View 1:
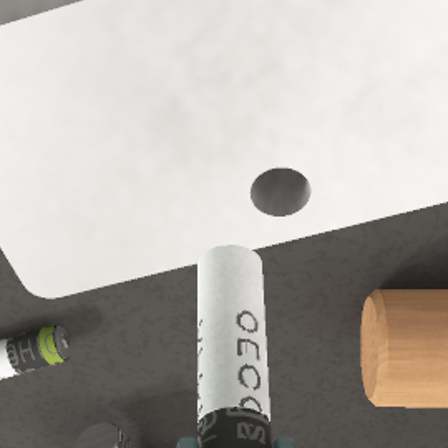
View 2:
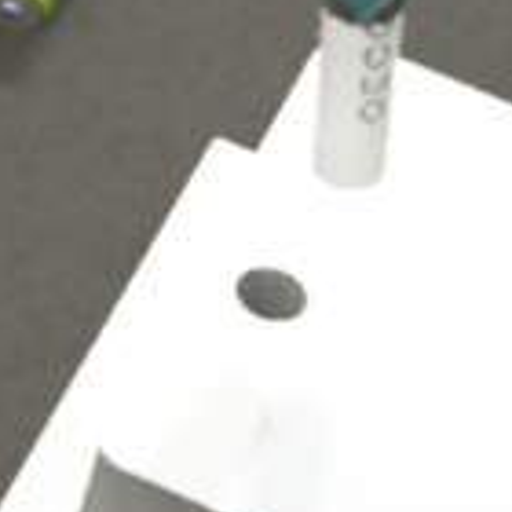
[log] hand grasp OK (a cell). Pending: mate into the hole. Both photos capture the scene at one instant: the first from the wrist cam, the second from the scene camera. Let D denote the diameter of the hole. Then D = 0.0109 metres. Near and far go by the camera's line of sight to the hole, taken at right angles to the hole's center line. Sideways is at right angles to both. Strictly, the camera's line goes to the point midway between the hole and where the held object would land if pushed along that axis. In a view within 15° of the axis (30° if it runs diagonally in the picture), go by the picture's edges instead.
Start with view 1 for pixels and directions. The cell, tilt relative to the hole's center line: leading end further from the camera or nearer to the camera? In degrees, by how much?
nearer, 11°
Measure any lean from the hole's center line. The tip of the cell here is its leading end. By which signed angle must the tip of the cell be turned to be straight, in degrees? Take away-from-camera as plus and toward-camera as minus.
+11°
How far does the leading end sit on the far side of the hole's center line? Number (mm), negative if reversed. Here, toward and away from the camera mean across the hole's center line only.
-1.3
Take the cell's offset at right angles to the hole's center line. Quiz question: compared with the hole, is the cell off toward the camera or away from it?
Toward it
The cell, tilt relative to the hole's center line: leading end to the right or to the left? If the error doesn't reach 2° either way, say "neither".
neither
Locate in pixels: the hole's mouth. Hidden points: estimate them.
(280, 192)
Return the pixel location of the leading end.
(229, 263)
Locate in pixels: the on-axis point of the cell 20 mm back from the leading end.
(232, 367)
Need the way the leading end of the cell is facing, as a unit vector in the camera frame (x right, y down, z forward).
[-0.02, -0.78, 0.62]
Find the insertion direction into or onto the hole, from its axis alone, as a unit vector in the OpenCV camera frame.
[-0.02, -0.65, 0.76]
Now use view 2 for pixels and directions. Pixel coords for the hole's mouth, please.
(271, 294)
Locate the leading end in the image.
(348, 169)
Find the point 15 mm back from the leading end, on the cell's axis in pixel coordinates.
(355, 87)
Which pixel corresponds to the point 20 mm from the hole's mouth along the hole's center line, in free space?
(302, 201)
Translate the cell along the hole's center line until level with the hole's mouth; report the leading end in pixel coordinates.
(316, 263)
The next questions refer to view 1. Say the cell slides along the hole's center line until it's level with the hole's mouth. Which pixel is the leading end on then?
(227, 190)
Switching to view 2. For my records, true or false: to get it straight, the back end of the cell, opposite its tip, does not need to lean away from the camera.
True
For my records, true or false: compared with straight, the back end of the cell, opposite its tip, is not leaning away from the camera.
False
